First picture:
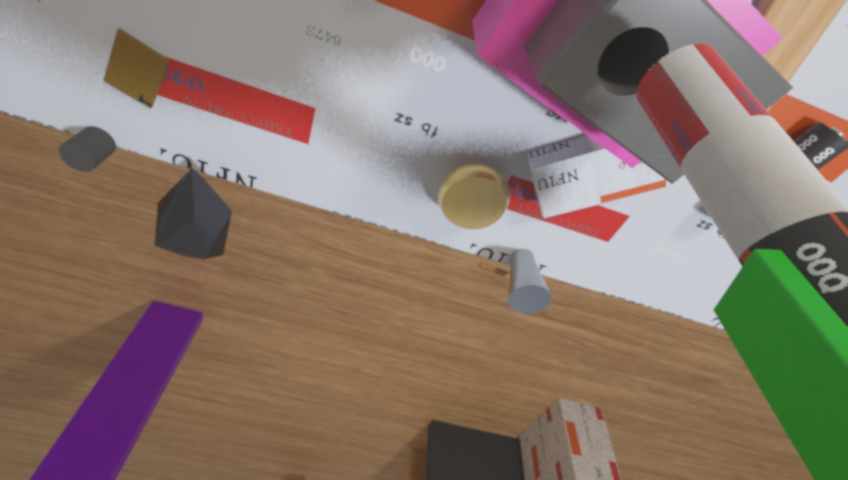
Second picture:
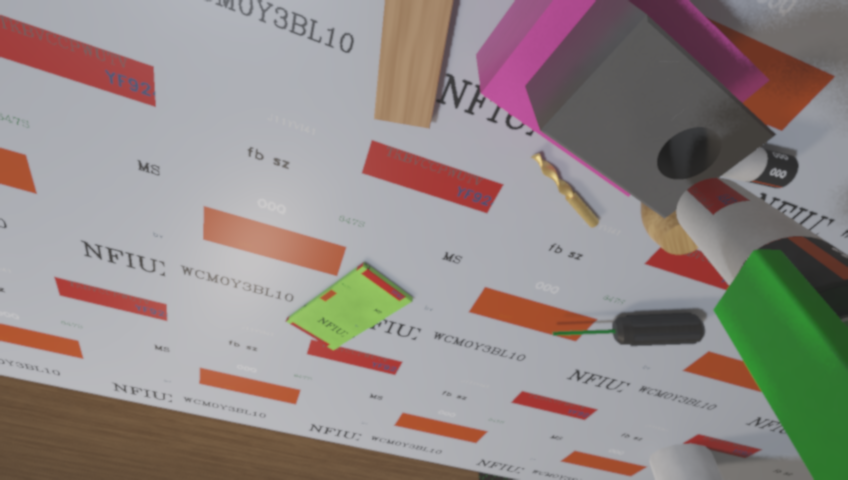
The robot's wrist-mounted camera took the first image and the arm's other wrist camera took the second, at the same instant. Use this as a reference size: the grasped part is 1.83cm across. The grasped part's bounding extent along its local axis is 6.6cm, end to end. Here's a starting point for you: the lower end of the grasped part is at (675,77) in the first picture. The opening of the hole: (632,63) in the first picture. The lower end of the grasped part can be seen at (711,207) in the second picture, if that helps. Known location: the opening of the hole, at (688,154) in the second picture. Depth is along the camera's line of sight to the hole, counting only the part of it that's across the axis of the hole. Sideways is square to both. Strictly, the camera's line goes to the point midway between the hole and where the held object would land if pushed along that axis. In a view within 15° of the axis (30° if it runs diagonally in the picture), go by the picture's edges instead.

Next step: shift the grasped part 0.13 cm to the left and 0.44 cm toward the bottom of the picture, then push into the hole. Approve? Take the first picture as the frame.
Not yet. Tilt the grasped part's rear end 12° to the left and 17° toward the top of the picture, pivoting on its tip. Then make that move, and guide it straight in.
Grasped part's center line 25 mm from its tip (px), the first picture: (730,154)
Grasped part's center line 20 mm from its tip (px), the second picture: (737,231)
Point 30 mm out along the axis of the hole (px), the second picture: (733,208)
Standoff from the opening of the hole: 2.36 cm
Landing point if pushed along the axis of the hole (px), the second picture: (679,166)
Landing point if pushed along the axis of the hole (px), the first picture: (642,46)

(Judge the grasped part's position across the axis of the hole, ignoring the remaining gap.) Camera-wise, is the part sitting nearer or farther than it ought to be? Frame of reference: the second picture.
farther

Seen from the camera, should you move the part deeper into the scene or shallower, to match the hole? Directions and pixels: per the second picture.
Shallower
